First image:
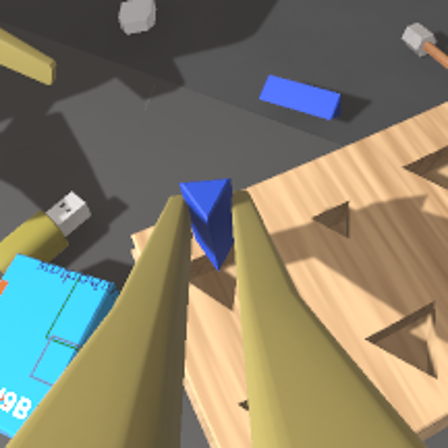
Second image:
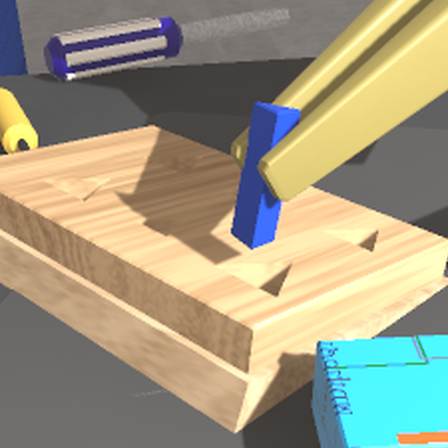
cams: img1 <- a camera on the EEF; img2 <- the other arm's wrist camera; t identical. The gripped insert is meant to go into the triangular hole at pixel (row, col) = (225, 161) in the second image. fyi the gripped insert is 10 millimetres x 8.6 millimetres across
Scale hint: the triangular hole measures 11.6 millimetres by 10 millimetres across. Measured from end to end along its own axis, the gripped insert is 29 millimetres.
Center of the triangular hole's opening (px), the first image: (336, 218)
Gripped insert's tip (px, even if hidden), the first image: (217, 249)
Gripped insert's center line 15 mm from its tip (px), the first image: (211, 223)
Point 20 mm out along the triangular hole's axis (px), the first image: (341, 174)
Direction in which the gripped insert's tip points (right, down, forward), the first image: [0.03, 0.56, 0.83]
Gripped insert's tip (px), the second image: (251, 242)
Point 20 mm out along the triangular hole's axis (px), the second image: (165, 146)
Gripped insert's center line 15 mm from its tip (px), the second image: (264, 176)
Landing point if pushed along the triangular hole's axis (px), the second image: (248, 272)
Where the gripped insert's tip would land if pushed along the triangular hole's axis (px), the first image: (220, 263)

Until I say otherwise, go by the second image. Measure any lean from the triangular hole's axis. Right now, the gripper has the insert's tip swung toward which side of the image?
Left

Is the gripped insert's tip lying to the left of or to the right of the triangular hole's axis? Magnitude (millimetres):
21.5 mm right

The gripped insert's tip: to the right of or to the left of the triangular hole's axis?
Right

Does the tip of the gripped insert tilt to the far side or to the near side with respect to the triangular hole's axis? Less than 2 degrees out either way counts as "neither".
Near side

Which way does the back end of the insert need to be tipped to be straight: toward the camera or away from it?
The back end needs to be tipped toward the camera.

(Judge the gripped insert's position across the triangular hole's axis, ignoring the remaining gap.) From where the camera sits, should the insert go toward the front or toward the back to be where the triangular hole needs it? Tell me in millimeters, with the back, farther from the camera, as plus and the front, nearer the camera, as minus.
+23.0 mm

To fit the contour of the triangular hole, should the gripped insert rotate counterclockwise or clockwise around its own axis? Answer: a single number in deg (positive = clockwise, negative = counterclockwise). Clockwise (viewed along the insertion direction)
-19

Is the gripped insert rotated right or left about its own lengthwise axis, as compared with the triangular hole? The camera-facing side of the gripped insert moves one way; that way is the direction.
Left
